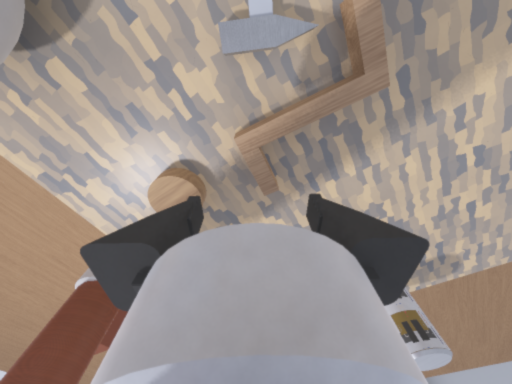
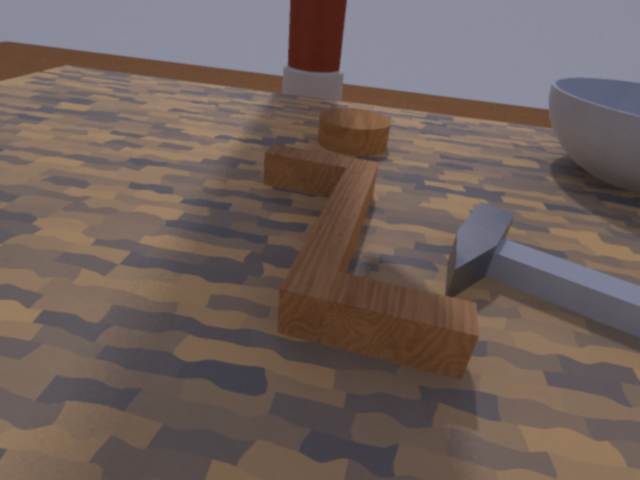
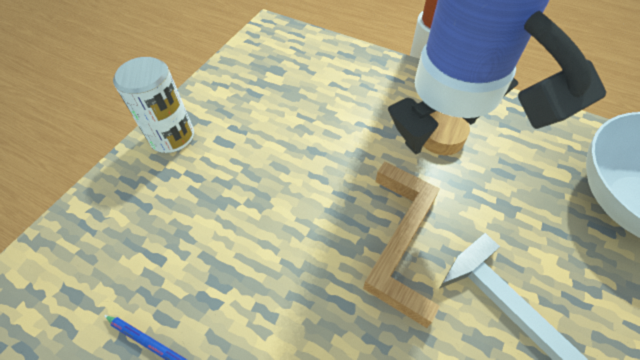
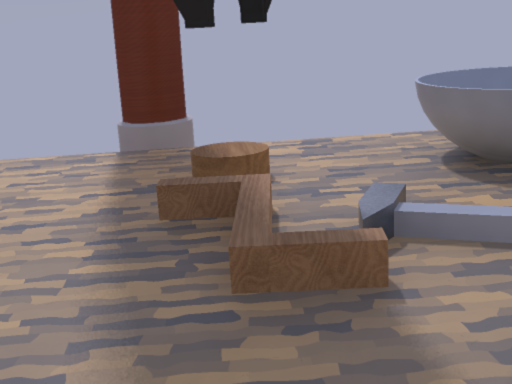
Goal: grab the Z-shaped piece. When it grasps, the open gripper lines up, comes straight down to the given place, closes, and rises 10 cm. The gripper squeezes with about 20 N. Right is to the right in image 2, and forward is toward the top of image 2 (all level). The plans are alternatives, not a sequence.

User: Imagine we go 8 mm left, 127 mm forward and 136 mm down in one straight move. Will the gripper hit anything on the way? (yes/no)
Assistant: yes

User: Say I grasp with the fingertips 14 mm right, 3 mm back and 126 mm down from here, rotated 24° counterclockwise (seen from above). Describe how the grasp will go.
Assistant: A finger hits the Z-shaped piece on the way in.

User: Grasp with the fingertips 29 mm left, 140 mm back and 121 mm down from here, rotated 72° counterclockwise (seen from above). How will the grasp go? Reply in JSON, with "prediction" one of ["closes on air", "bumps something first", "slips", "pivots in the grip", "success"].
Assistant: {"prediction": "slips"}

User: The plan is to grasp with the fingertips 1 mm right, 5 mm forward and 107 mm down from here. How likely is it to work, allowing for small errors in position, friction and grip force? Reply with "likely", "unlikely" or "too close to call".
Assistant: too close to call

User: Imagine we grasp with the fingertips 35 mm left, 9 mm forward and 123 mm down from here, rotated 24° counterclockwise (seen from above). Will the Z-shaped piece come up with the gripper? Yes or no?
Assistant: Yes

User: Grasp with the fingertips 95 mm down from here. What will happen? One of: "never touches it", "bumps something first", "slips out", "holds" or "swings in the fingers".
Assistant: never touches it

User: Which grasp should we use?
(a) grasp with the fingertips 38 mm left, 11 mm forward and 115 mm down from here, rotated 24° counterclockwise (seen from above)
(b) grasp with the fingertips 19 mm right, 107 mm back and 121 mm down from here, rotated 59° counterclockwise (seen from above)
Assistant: (a)

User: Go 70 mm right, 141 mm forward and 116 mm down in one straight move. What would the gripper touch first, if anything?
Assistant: The cylinder

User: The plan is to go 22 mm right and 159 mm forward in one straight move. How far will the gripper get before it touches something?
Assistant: All the way

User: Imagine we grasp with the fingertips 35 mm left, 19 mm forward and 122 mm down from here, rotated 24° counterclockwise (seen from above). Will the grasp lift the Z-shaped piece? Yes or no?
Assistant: Yes

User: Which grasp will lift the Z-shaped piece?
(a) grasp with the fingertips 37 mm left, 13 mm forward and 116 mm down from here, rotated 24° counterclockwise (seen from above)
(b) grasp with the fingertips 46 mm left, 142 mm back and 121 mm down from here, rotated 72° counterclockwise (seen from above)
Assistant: (a)

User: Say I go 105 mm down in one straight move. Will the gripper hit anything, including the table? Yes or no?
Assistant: No

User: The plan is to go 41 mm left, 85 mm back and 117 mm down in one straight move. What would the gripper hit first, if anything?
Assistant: The Z-shaped piece
